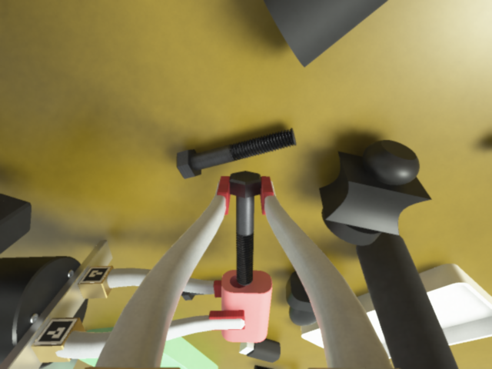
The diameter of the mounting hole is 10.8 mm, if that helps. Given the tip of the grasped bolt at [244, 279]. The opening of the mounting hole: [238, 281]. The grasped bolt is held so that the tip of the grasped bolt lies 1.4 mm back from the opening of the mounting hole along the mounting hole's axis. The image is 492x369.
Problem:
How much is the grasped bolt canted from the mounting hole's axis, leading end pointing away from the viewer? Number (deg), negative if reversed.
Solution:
-2
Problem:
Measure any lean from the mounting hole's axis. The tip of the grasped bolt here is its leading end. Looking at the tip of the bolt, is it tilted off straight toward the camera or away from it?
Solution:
Toward
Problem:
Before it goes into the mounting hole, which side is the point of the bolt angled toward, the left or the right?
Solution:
It's angled toward the right.
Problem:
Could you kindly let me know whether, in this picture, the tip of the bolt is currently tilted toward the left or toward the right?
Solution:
The tip is tilted toward the right.
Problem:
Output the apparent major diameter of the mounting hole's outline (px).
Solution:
18
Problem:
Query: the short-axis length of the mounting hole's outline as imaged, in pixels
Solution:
14
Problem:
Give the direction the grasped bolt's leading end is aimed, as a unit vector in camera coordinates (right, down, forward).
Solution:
[-0.01, 0.92, 0.39]
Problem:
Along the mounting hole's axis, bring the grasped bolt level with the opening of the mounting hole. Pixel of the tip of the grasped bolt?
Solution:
[244, 281]
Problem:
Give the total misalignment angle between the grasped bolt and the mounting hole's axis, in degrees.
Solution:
3
